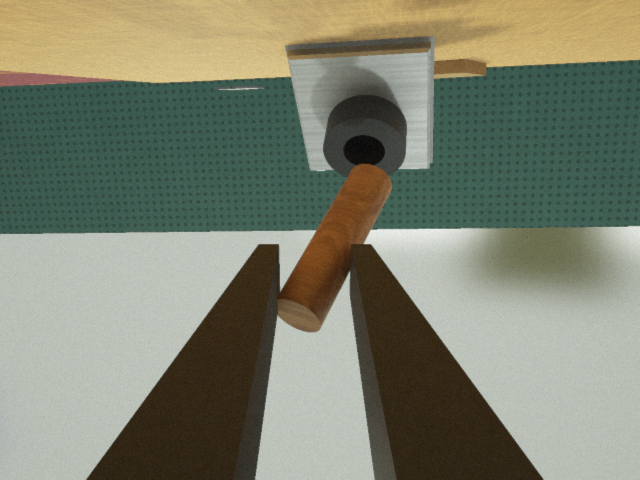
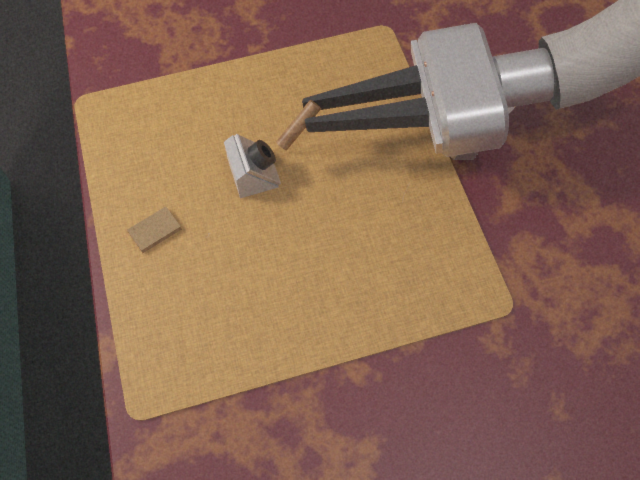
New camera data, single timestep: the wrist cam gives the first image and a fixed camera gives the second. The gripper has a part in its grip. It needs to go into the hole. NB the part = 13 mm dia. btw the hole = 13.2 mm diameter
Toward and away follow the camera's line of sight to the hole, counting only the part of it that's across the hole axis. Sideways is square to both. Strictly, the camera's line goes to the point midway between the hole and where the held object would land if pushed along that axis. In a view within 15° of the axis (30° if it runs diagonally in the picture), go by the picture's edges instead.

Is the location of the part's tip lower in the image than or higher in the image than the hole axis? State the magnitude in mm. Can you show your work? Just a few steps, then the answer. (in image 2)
Leading end at (281, 145), hole at (266, 151)
Gap along the axis ≈ 16.0 mm
Pushed straight in, it lands at (268, 155)
Its miss has a component of 4.6 px down in the image
Scale that way ≈ 1.08 px/mm
Offset = 4.6 / 1.08 = 4.3 mm
So: Lower, 4.3 mm
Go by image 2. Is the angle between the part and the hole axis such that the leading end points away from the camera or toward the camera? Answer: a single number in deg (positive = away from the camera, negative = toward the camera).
-11
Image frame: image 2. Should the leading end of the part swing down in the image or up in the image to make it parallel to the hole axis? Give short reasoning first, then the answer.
Leading end at (281, 145)
30 mm back along its center line: (302, 121)
If it were straight, that would be at (305, 127)
The difference has a component of 7.5 px up in the image
At about 1.11 px/mm, that's 7.5 / 1.11 = 6.8 mm
Its rear end leans asin(6.8 / 30) = 13° that way, so its leading end points down in the image
So: Up
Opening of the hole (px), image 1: (364, 151)
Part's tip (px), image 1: (371, 181)
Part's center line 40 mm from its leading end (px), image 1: (313, 285)
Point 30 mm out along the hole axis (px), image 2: (290, 133)
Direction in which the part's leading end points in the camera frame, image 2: [-0.64, 0.72, 0.27]
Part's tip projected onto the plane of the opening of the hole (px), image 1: (374, 145)
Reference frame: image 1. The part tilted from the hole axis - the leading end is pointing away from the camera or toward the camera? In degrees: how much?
Toward, 2 degrees
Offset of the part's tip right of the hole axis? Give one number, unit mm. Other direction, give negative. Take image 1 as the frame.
3.1
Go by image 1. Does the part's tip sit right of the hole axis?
Yes
